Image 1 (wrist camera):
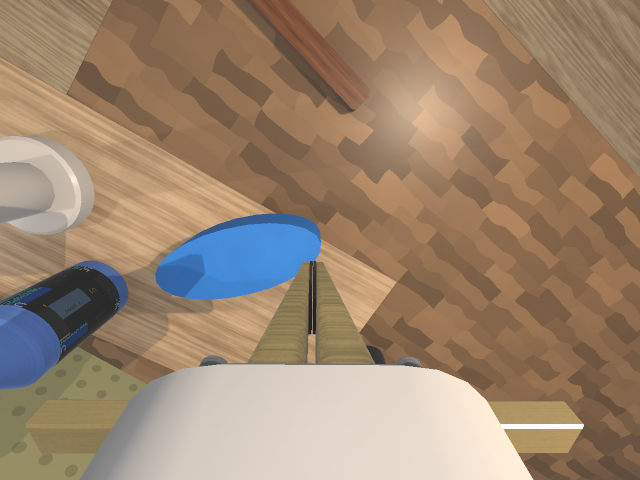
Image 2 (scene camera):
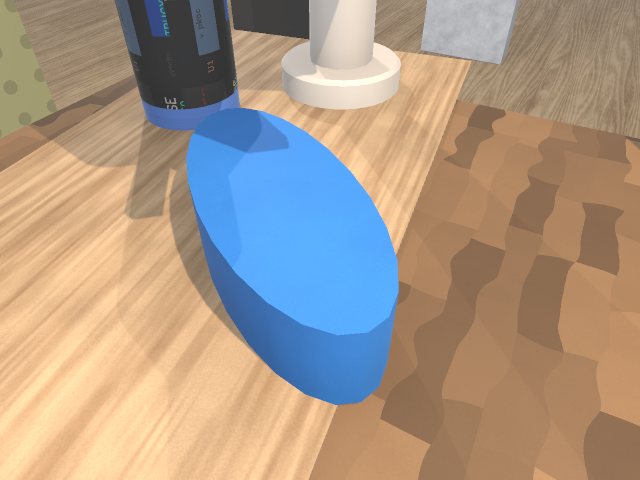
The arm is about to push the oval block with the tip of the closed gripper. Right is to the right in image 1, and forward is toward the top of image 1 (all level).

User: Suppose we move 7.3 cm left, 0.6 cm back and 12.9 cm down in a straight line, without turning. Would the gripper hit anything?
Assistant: No.
